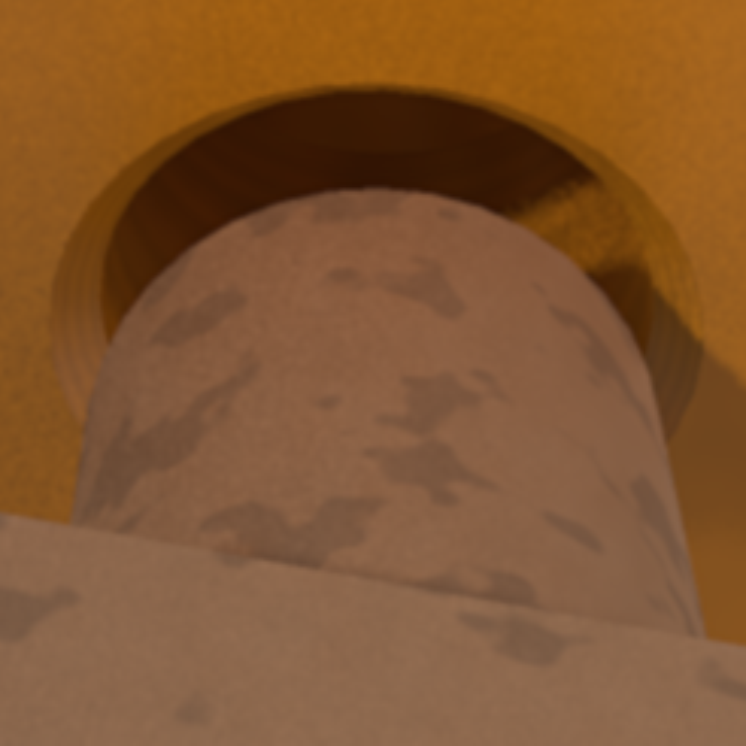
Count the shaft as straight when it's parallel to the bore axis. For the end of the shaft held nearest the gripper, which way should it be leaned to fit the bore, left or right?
left
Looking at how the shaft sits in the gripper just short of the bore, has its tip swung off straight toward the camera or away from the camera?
Its tip has swung 17° away from the camera.
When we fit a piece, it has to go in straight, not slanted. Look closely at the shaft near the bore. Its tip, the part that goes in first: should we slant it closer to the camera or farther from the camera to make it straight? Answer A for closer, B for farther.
A
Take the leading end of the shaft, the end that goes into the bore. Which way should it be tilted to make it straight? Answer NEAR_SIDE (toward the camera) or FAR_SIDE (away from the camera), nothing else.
NEAR_SIDE
